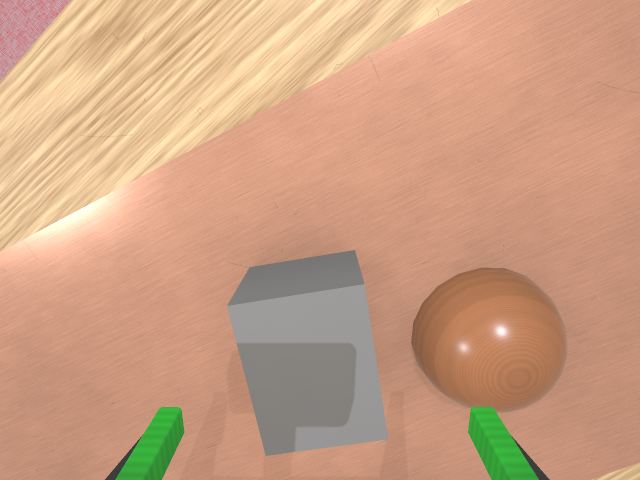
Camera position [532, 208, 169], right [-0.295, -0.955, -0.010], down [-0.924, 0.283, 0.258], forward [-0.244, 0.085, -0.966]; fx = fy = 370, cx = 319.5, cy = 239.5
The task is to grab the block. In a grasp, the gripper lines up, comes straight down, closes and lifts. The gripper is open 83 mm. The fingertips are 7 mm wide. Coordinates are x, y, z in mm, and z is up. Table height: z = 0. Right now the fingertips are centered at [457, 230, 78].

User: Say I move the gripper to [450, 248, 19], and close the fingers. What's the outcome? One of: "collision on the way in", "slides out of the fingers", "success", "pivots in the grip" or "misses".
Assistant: success
